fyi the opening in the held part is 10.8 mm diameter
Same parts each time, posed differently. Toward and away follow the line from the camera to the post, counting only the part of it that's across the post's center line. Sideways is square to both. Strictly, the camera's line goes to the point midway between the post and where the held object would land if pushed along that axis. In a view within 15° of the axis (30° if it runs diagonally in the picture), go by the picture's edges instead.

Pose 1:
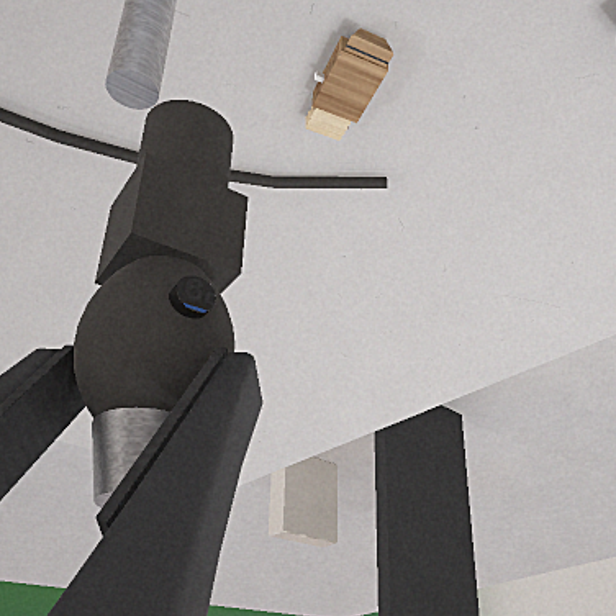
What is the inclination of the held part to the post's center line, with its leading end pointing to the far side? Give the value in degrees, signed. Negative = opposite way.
0
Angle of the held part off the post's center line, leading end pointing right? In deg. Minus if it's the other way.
0
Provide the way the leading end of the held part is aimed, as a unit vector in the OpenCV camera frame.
[-0.07, -0.87, 0.50]
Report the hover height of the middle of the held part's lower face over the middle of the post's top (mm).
7.7 mm

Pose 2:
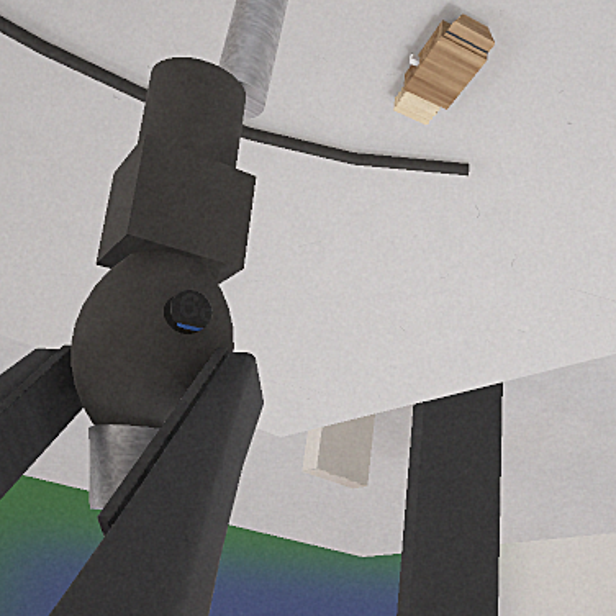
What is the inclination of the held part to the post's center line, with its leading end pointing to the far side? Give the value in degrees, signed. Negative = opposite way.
-8
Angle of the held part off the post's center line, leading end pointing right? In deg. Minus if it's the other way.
-4
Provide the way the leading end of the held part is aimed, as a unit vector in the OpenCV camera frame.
[0.04, -0.96, 0.28]
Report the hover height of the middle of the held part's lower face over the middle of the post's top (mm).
1.5 mm
